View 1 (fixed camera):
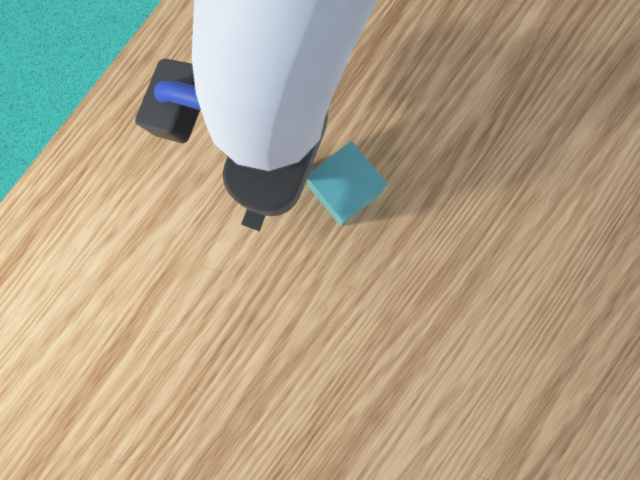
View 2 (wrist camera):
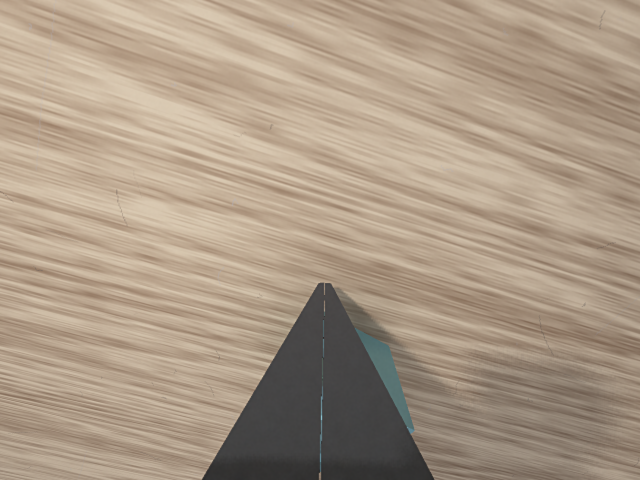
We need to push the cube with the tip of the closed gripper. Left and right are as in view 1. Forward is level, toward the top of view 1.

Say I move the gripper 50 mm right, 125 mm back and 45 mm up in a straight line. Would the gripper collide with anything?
No.
